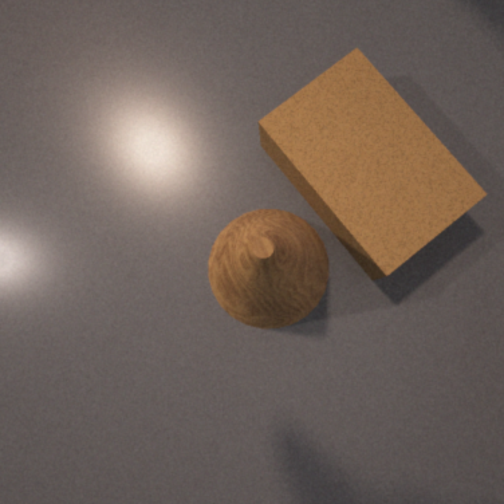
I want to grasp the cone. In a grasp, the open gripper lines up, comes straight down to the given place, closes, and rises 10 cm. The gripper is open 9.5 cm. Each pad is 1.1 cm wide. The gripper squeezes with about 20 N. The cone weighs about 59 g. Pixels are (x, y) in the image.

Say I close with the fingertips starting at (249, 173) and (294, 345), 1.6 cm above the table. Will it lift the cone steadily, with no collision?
Yes
